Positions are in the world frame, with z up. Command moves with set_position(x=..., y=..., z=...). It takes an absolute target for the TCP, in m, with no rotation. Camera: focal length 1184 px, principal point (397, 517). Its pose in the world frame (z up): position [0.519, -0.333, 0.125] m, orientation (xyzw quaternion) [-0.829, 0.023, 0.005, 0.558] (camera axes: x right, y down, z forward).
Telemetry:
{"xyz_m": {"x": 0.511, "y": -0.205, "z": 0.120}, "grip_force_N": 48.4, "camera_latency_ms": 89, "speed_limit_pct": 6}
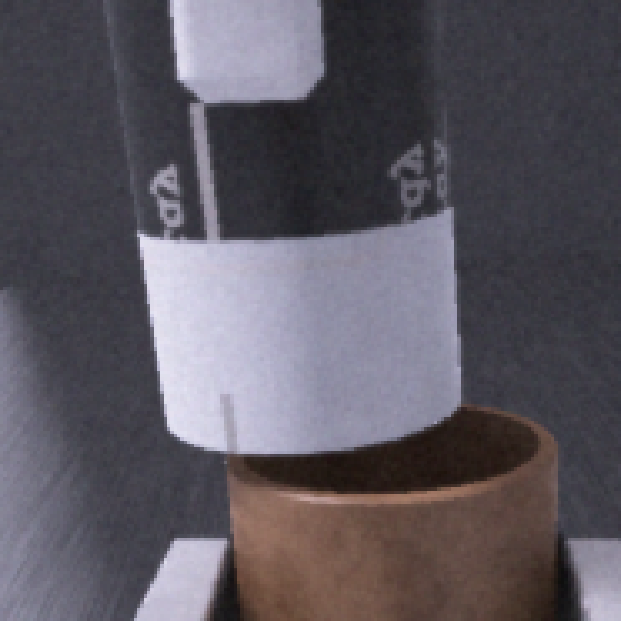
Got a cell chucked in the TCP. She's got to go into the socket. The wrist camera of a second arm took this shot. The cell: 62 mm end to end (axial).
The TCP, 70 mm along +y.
set_position(x=0.511, y=-0.135, z=0.120)
